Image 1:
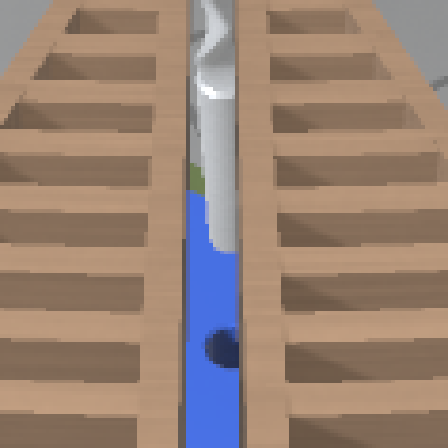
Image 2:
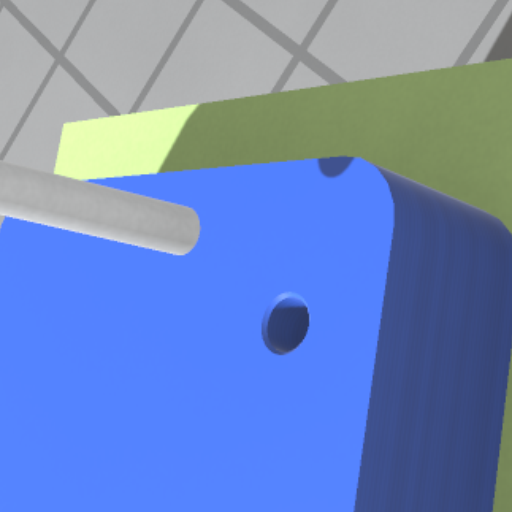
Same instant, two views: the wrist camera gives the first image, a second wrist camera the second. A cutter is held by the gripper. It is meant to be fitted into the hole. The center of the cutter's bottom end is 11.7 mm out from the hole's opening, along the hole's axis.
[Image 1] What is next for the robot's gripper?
Swing the cutter's tail end 6° further from the camera, pivoting on its leading end. Shift the cutter 0.008 m nearer to the camera. Then guide it straight in.
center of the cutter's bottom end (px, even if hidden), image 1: (231,236)
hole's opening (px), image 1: (233,345)
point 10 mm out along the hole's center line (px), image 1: (232,299)
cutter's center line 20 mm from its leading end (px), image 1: (226,139)
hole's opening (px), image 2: (285,323)
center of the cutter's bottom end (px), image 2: (186,231)
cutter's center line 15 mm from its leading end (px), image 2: (73,204)
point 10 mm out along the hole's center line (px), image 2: (213,298)
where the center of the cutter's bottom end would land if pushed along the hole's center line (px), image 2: (268,262)
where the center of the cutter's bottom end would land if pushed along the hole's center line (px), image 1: (232,293)

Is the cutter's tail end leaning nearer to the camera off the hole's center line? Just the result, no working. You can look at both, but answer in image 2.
yes

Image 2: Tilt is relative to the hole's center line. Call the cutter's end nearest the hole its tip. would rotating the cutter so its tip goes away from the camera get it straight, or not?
no
